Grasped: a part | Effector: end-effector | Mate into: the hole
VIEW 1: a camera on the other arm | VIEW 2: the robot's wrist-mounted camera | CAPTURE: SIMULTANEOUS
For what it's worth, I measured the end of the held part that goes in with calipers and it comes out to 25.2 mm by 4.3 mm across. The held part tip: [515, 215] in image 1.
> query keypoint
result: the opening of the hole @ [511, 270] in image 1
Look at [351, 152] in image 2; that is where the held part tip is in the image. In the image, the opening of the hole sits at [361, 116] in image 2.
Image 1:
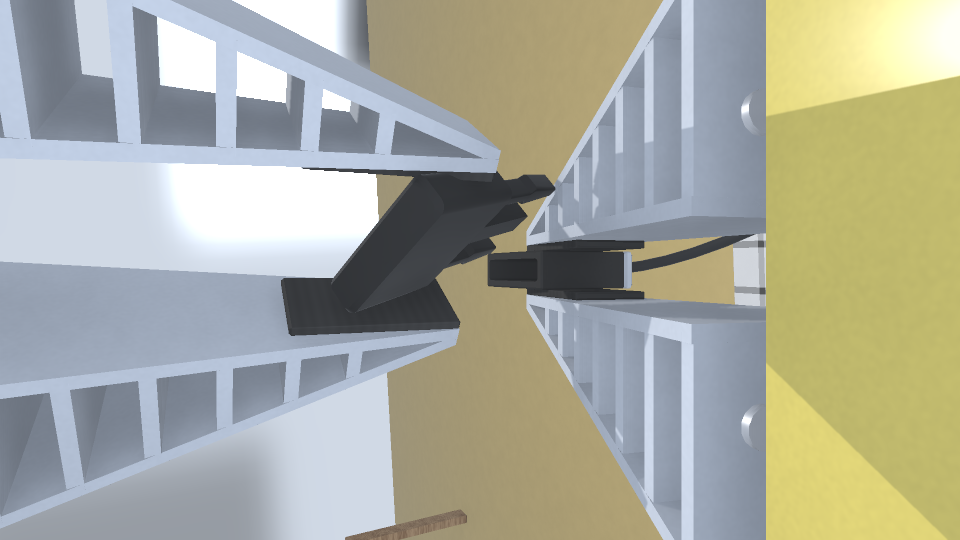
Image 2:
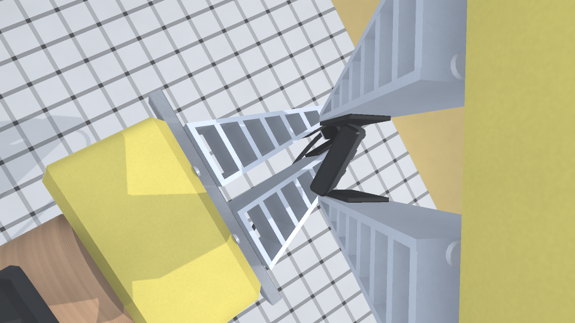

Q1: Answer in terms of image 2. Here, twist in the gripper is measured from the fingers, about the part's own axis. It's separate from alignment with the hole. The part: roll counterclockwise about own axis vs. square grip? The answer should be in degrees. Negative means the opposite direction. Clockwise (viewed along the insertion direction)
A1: -28
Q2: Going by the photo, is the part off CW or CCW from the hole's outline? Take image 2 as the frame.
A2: It's off 33° CCW.
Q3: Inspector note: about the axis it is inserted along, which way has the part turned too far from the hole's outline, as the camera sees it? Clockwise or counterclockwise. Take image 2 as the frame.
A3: counterclockwise
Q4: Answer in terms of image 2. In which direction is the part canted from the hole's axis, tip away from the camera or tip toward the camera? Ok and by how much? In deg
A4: 34 degrees away
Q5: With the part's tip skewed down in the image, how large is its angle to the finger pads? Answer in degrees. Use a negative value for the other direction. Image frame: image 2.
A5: -5
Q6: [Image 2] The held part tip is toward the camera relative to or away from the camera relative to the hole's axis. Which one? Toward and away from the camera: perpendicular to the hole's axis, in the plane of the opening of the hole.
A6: Toward
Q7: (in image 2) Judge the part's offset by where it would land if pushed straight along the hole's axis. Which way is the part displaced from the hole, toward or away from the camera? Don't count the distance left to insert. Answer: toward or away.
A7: toward
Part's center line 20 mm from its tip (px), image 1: [464, 228]
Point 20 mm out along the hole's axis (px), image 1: [436, 270]
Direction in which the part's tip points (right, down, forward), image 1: [0.54, -0.20, 0.82]
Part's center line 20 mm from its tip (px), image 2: [344, 156]
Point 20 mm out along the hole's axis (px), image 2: [381, 112]
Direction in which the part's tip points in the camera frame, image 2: [0.33, -0.10, 0.94]
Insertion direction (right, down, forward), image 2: [-0.25, -0.02, 0.97]
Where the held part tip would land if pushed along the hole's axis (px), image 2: [344, 152]
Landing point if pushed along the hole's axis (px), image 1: [546, 216]
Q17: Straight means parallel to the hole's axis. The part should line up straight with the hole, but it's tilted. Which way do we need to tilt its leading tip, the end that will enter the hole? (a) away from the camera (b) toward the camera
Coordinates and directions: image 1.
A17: b
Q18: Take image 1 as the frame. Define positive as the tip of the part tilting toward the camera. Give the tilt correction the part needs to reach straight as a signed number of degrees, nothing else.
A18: 33
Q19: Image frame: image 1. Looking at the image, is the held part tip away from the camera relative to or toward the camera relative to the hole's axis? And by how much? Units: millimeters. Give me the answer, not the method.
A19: 17 mm toward
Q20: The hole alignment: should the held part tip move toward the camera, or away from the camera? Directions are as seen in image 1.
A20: Away
